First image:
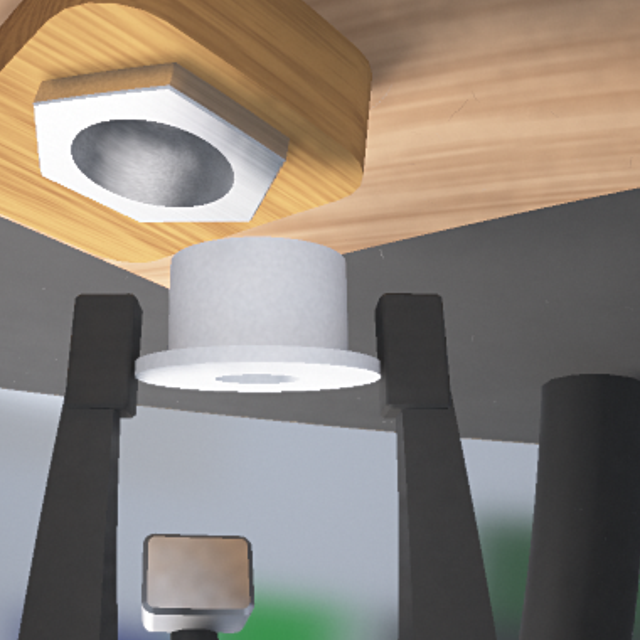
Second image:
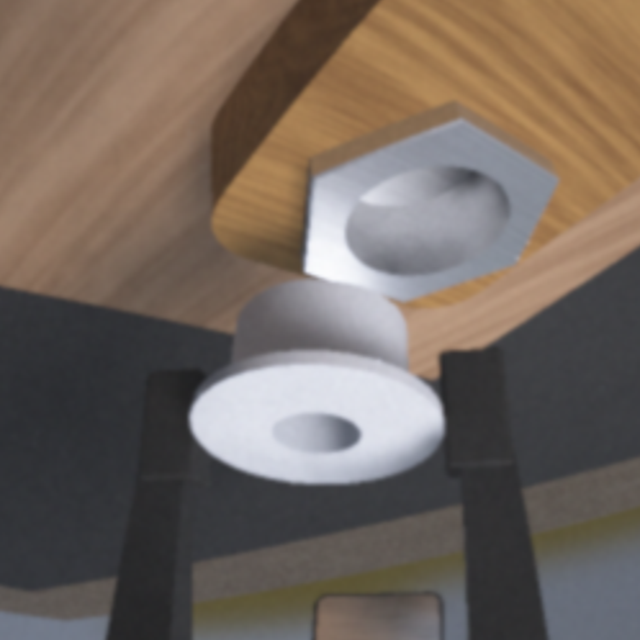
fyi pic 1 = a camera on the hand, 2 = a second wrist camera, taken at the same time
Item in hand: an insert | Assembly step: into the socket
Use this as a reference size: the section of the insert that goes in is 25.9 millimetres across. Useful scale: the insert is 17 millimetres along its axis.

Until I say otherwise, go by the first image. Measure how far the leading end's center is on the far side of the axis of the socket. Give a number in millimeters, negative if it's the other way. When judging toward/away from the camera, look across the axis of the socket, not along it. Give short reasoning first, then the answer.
The first image: leading end at (258, 265), socket at (151, 167)
The second image: leading end at (321, 334), socket at (428, 226)
Let g be the gap along the axis, d the offset away from the first image's camera, and s the offset to the right in the first image
s ≈ 19.3 mm
In the first image it looks 10.1 mm out along the axis: 0.87 g + 0.49 d - 0.05 s = 10.1
In the second image it looks 11.4 mm out along the axis: 0.79 g - 0.59 d - 0.19 s = 11.4
Solving: g = 15.4 mm, d = -4.9 mm
Final answer: -4.9
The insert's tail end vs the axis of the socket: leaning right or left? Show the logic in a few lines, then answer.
Leading end at (258, 265)
10 mm back along its center line: (257, 331)
If it were straight, that would be at (247, 328)
The difference has a component of 11.0 px right
At about 6.91 px/mm, that's 11.0 / 6.91 = 1.6 mm
Its tail end leans asin(1.6 / 10) = 9° that way, so its leading end points left
Final answer: Right
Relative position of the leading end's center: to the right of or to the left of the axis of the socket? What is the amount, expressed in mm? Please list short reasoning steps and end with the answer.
Leading end at (258, 265), socket at (151, 167)
Gap along the axis ≈ 15.5 mm
Pushed straight in, it lands at (272, 176)
Its miss has a component of 120.8 px right
Scale that way ≈ 6.27 px/mm
Offset = 120.8 / 6.27 = 19.3 mm
Final answer: Right, 19.3 mm
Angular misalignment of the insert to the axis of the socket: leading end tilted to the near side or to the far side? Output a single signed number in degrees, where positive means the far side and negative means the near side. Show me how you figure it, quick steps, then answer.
Leading end at (258, 265)
10 mm back along its center line: (257, 331)
If it were straight, that would be at (247, 328)
The difference has a component of 1.9 px to the far side
At about 2.18 px/mm, that's 1.9 / 2.18 = 0.9 mm
Its tail end leans asin(0.9 / 10) = 5° that way, so its leading end points to the near side
Final answer: -5
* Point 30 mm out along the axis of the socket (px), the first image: (110, 343)
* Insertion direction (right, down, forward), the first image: [0.14, -0.95, 0.26]
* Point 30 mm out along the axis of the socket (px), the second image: (472, 392)
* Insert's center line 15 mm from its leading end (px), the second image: (317, 421)
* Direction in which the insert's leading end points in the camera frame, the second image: [0.03, -0.88, 0.48]
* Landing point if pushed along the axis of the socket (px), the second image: (309, 254)
